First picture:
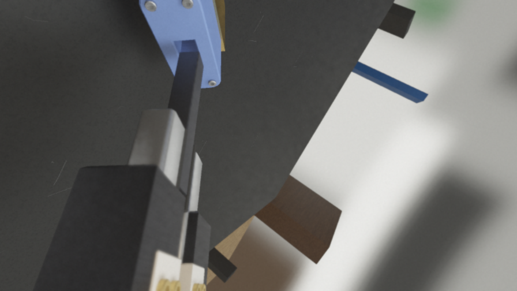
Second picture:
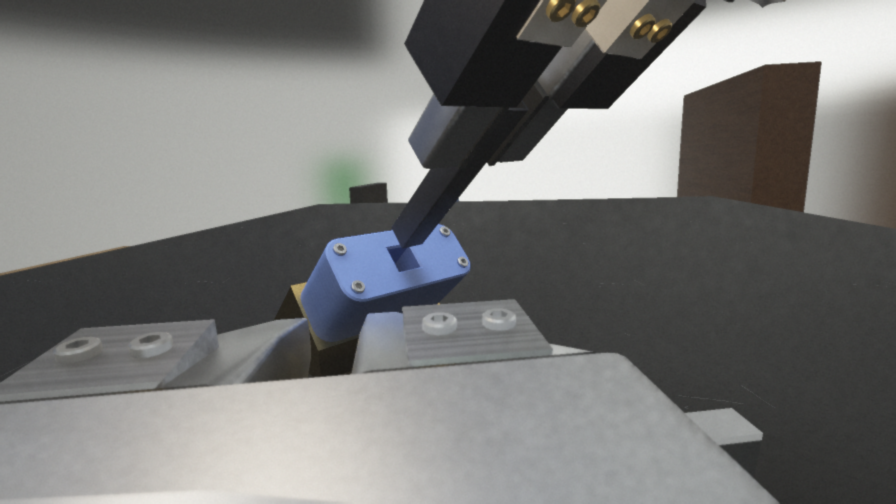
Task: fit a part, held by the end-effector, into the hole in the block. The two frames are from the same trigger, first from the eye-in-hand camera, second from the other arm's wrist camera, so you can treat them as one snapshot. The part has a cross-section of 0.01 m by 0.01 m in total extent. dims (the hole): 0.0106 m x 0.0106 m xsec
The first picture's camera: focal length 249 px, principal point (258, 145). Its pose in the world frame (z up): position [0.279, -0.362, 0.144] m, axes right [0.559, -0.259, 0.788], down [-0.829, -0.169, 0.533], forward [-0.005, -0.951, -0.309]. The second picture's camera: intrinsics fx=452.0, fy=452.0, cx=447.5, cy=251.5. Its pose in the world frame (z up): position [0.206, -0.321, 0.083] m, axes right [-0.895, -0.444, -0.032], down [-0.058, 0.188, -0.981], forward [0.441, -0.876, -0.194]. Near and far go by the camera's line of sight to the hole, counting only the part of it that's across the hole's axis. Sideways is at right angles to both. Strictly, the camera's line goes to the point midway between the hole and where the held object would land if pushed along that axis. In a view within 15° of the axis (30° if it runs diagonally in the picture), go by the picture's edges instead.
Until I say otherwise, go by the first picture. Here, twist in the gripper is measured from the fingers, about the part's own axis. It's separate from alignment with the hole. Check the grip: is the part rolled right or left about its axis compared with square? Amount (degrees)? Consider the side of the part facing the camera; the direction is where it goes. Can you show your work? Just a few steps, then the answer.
Across its tip, its midline runs from (182, 60) to (201, 59)
Square in the fingers, that would run from (182, 60) to (201, 59)
So it's rolled about 0°
Answer: 0 degrees
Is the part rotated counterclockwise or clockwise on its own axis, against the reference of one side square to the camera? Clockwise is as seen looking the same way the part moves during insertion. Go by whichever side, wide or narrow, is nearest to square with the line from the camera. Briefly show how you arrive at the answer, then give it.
Across its tip, its midline runs from (182, 60) to (201, 59)
Square to the camera, that would run from (181, 57) to (202, 62)
So it's rolled about 22° counterclockwise
Answer: counterclockwise
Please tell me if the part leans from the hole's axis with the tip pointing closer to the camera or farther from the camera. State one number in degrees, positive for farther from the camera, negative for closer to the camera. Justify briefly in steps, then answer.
Tip at (191, 60)
30 mm back along its center line: (183, 106)
If it were straight, that would be at (187, 109)
The difference has a component of 1.8 px closer to the camera
At about 1.31 px/mm, that's 1.8 / 1.31 = 1.4 mm
Its back end leans asin(1.4 / 30) = 3° that way, so its tip points farther from the camera
Answer: 3
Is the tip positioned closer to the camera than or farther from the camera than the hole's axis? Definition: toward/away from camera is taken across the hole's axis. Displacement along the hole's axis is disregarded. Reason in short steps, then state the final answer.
The first picture: tip at (191, 60), hole at (186, 49)
The second picture: tip at (407, 235), hole at (405, 257)
Let g be the gap along the axis, d the offset away from the first picture's camera, and s the offset to the right in the first picture
s ≈ 3.0 mm
In the first picture it looks 4.3 mm out along the axis: 0.68 g + 0.73 d - 0.01 s = 4.3
In the second picture it looks -4.4 mm across the axis (right is positive): 0.79 d - 0.61 s = -4.4
Solving: g = 9.9 mm, d = -3.3 mm
Answer: closer
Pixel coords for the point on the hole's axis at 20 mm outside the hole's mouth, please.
(183, 78)
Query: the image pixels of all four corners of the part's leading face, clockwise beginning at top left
(178, 52), (199, 51), (204, 67), (184, 68)
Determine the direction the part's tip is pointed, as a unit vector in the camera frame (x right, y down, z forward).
[-0.02, -0.86, 0.51]
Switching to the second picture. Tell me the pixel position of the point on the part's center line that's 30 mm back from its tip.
(442, 186)
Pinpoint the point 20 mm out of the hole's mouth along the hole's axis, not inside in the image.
(428, 227)
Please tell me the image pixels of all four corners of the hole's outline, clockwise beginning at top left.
(388, 248), (409, 244), (421, 266), (400, 271)
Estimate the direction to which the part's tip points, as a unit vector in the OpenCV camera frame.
[-0.46, 0.51, 0.72]
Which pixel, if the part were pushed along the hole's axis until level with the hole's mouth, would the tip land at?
(396, 250)
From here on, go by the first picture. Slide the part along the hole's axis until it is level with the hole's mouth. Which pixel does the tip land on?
(193, 46)
